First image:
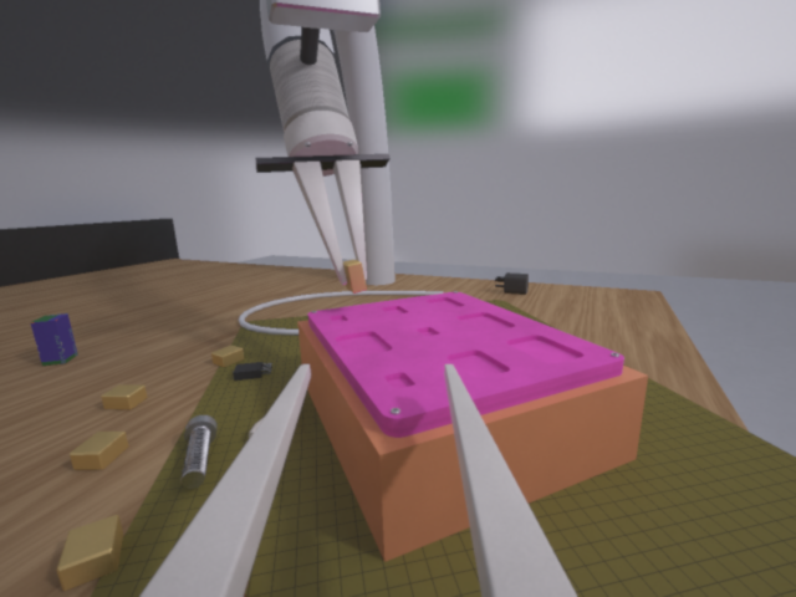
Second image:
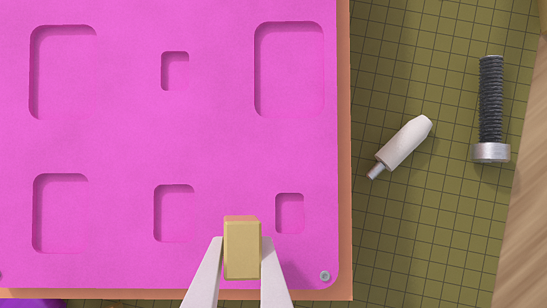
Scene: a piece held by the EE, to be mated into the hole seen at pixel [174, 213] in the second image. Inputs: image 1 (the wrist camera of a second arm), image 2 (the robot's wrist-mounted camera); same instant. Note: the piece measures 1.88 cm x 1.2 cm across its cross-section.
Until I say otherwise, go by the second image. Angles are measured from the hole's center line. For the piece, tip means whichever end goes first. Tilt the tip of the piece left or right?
Right
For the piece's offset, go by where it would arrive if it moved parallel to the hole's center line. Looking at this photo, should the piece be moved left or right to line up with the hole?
It should be moved left.
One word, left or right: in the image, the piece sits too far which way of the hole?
right
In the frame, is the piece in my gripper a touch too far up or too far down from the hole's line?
down
